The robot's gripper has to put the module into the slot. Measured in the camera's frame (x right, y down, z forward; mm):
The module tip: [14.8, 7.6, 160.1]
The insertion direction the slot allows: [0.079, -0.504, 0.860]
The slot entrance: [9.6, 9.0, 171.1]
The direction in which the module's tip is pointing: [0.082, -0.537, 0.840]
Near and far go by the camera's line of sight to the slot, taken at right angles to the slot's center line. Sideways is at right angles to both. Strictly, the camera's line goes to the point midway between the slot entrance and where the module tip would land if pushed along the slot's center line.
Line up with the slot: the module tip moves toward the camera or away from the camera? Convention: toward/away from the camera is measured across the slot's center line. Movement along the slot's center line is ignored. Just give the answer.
Away

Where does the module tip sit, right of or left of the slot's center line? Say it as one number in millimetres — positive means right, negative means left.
6.0

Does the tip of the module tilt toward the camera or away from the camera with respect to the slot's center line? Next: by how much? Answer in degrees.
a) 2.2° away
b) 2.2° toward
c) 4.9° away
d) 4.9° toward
b
